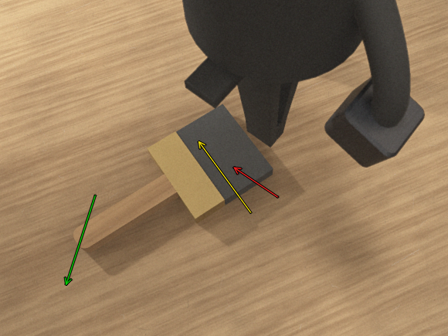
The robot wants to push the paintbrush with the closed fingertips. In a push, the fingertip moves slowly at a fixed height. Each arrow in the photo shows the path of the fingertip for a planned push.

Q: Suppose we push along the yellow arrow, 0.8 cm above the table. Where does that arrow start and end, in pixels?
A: From (250, 212) to (198, 141)

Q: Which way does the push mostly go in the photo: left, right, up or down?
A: up

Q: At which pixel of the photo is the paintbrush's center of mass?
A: (185, 176)

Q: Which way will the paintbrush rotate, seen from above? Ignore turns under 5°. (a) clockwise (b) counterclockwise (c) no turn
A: b
